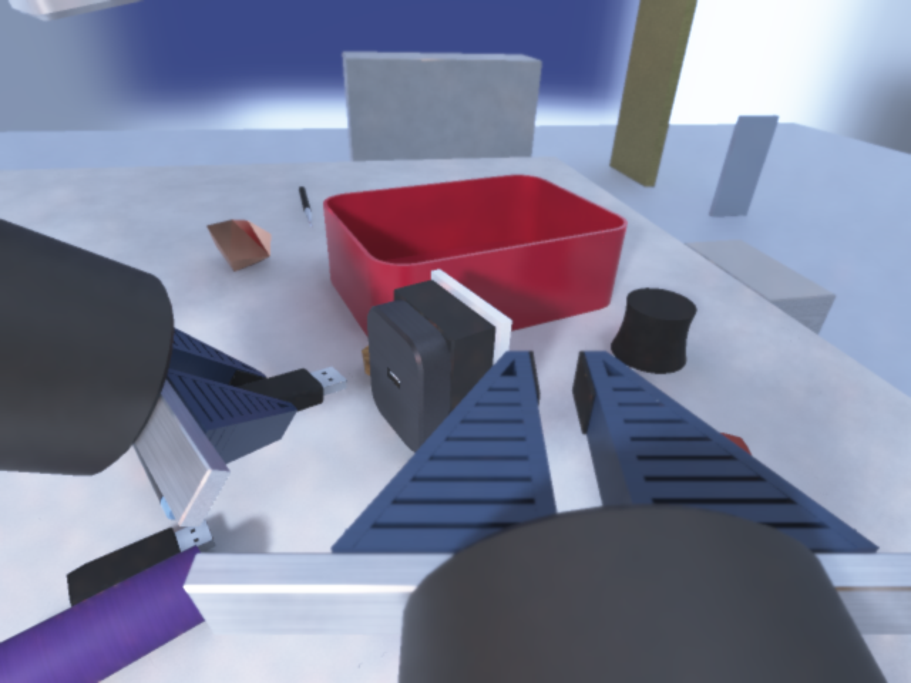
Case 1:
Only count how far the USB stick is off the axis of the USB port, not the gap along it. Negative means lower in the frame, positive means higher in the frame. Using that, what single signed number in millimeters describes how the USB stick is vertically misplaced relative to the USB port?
+8 mm

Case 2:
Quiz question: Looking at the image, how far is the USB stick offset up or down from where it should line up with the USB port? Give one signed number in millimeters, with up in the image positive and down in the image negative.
+8 mm

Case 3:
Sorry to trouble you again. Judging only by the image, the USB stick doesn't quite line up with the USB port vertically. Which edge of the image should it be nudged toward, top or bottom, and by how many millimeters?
Bottom, 8 mm

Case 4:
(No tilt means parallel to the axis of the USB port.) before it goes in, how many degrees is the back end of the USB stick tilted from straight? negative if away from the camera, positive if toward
+11°

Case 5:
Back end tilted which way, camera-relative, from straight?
Toward the camera.

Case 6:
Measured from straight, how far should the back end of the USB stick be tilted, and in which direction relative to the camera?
11°, away from the camera

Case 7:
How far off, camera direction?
7 mm too close to the camera.
